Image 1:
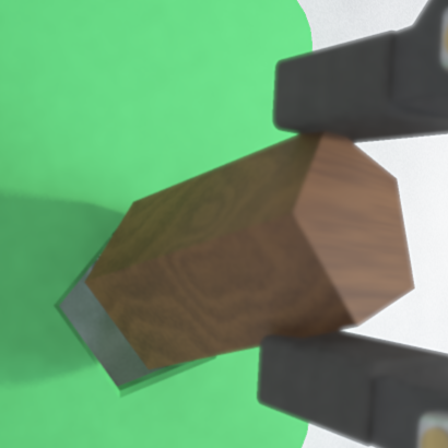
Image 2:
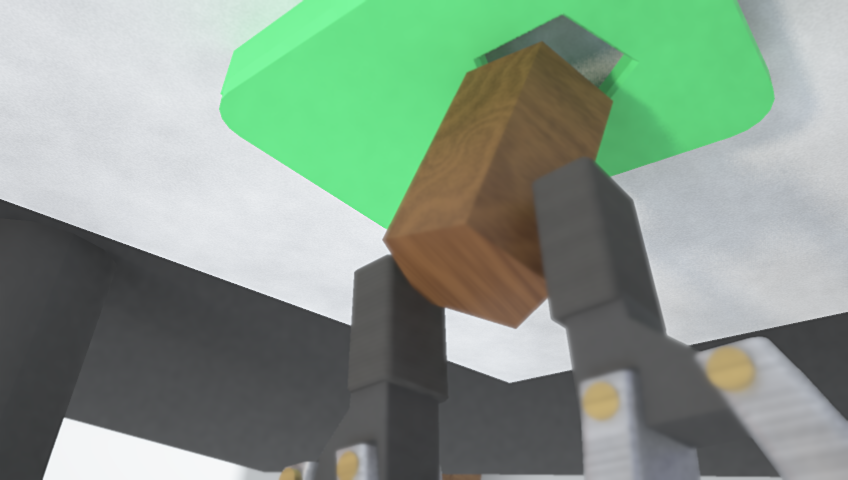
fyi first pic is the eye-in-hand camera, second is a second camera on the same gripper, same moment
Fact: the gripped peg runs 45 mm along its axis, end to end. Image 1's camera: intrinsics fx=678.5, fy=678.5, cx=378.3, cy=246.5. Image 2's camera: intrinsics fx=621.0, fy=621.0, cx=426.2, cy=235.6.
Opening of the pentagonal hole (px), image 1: (151, 306)
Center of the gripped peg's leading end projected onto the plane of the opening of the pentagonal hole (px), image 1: (151, 285)

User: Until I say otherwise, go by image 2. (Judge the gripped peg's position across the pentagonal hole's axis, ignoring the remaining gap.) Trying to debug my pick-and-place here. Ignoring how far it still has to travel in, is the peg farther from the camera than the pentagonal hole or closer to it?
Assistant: Farther

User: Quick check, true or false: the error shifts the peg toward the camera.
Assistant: False
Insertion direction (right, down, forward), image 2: [0.08, -0.87, 0.48]
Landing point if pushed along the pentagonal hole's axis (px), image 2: (535, 87)
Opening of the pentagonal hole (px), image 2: (552, 79)
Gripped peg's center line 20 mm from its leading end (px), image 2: (508, 173)
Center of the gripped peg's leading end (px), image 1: (163, 284)
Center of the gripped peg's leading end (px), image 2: (535, 104)

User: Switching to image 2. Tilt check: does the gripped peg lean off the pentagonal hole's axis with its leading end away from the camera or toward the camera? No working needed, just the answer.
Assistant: Away

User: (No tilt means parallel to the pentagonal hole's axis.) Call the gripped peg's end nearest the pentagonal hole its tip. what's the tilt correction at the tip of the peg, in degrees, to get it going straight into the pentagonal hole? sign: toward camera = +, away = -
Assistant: +7°
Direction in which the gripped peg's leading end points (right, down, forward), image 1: [-0.83, 0.23, 0.52]
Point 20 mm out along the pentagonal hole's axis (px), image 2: (554, 156)

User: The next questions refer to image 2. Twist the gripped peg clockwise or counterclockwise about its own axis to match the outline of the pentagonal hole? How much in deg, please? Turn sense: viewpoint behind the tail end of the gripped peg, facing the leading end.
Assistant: 2° clockwise

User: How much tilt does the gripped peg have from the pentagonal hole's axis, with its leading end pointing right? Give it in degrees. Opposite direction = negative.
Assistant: 15

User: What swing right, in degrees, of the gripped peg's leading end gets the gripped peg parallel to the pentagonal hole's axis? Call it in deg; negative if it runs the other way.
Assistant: -15
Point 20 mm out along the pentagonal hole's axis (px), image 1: (203, 304)

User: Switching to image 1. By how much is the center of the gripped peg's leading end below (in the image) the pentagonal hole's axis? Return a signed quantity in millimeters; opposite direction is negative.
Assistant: -4.0

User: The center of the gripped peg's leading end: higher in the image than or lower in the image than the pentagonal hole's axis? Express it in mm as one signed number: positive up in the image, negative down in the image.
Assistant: 4.0

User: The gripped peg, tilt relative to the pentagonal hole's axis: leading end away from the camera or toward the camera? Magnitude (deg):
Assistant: 15° toward

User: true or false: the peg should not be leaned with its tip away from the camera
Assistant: false
